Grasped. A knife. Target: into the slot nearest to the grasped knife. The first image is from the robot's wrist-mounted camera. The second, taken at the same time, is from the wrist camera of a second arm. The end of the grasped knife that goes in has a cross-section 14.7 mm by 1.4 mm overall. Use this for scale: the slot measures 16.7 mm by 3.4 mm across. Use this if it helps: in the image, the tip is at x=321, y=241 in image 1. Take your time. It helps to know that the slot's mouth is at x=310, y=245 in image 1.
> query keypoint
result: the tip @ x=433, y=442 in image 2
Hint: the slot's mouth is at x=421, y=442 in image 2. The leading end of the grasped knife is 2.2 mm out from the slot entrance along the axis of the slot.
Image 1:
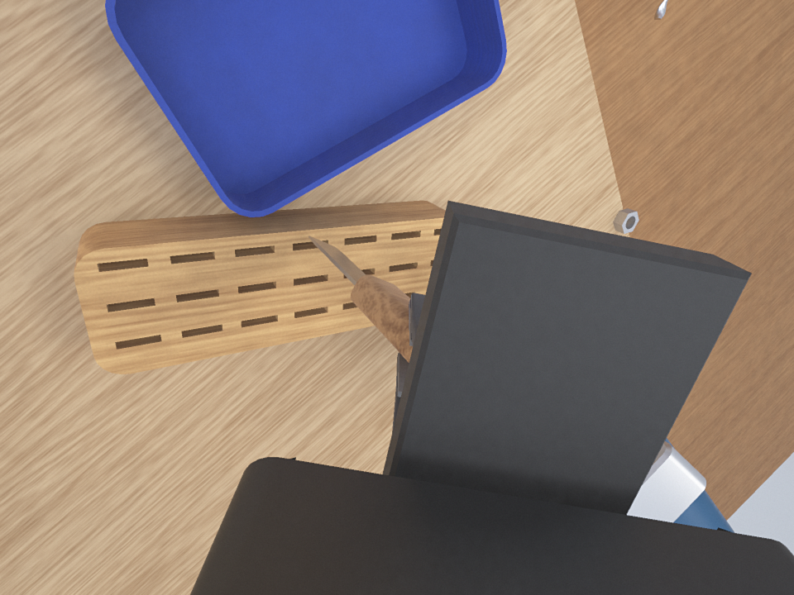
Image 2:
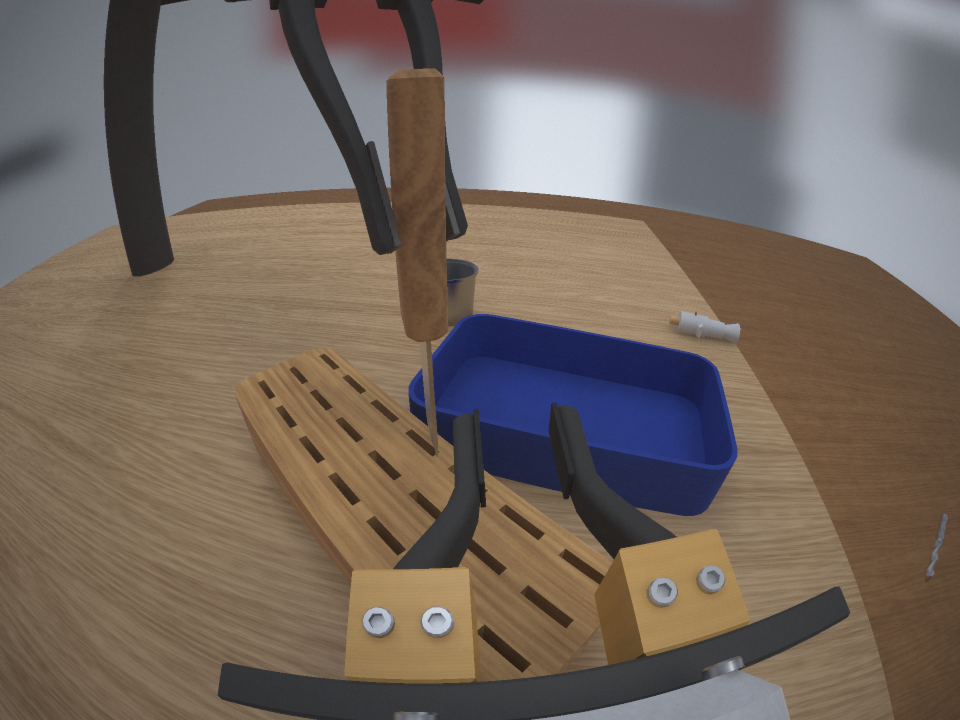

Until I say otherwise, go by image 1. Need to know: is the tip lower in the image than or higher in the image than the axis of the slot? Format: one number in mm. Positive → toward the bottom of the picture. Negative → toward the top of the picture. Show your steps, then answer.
Tip at x=321, y=241, slot at x=310, y=245
Gap along the axis ≈ 2.2 mm
Pushed straight in, it lands at x=320, y=240
Its miss has a component of 3.3 px toward the top of the picture
Scale that way ≈ 2.07 px/mm
Offset = 3.3 / 2.07 = 1.6 mm
Final answer: -1.6
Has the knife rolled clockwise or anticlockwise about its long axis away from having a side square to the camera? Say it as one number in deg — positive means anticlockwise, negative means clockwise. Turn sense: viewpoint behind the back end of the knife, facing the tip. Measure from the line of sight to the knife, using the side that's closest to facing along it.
+19
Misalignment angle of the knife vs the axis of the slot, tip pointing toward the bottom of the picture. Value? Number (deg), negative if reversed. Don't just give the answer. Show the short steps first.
Tip at x=321, y=241
50 mm back along its center line: x=372, y=291
If it were straight, that would be at x=368, y=286
The difference has a component of 6.0 px toward the bottom of the picture
At about 2.39 px/mm, that's 6.0 / 2.39 = 2.5 mm
Its back end leans asin(2.5 / 50) = 3° that way, so its tip points toward the top of the picture
Final answer: -3
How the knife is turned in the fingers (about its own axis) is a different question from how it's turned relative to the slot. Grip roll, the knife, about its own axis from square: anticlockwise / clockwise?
Clockwise
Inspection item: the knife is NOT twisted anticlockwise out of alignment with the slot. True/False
True
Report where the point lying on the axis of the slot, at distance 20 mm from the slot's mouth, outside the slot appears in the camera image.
x=326, y=261
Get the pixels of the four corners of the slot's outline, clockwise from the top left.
x=292, y=243, x=328, y=240, x=328, y=247, x=292, y=250
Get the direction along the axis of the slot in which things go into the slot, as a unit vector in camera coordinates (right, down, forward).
[-0.47, -0.42, 0.78]
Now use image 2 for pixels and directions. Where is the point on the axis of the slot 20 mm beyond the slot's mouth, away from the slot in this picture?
x=418, y=400
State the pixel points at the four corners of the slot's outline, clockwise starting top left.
x=404, y=433, x=411, y=429, x=439, y=452, x=432, y=456
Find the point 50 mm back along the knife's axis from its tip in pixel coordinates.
x=424, y=325
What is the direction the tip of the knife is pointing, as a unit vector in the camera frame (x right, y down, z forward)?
[-0.02, 0.80, 0.60]
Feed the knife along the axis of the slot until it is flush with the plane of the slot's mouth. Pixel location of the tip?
x=433, y=446
